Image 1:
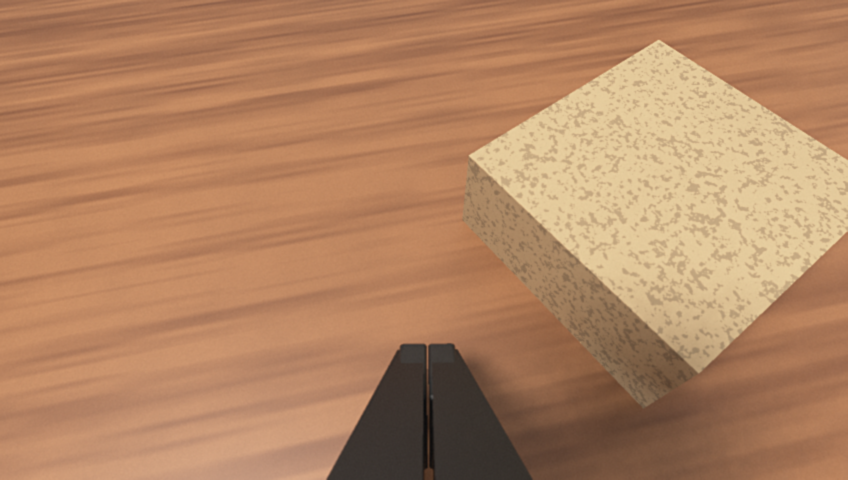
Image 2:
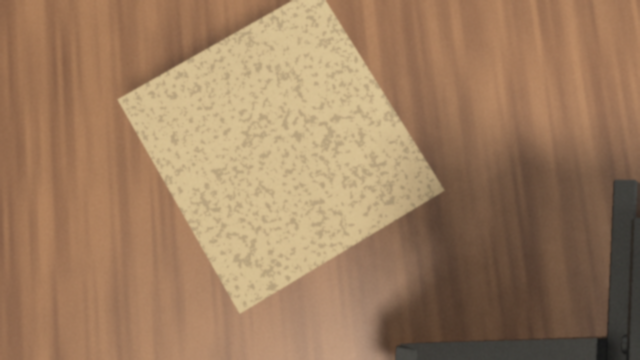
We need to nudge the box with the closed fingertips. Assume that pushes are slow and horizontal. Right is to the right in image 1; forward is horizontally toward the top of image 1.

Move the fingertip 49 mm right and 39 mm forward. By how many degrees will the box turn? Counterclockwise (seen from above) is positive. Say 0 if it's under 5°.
0

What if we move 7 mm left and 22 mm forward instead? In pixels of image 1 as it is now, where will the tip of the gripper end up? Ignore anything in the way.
(401, 295)
